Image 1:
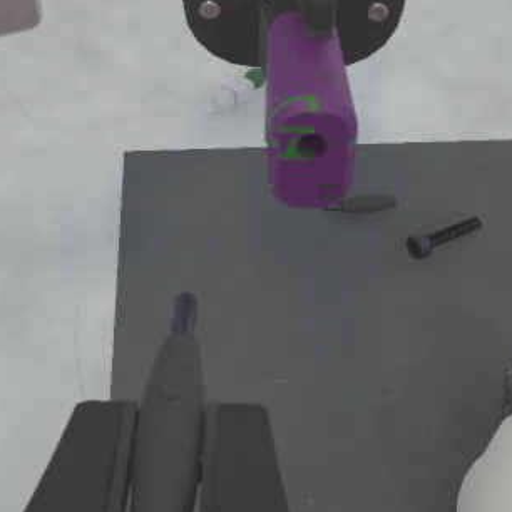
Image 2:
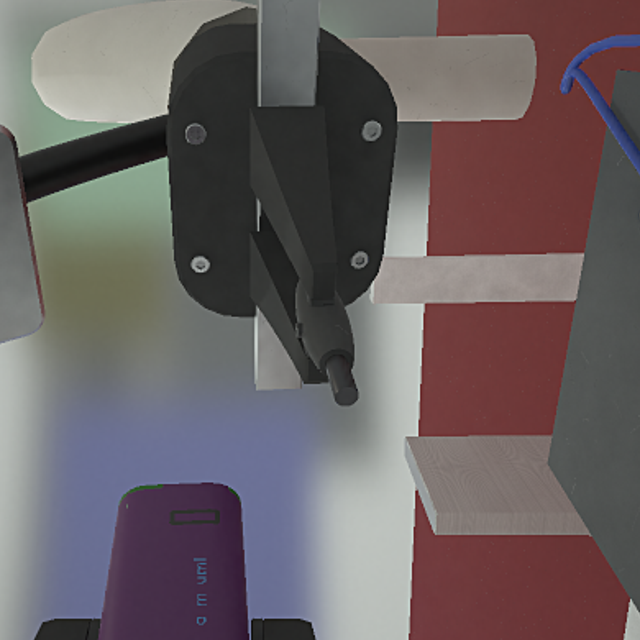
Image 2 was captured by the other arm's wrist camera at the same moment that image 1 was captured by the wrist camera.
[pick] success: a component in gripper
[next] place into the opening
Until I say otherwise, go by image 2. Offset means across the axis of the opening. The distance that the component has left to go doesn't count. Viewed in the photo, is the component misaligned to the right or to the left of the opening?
Right
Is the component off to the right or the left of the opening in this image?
The right
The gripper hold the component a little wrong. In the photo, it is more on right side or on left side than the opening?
Right side
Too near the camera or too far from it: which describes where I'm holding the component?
Too near the camera.
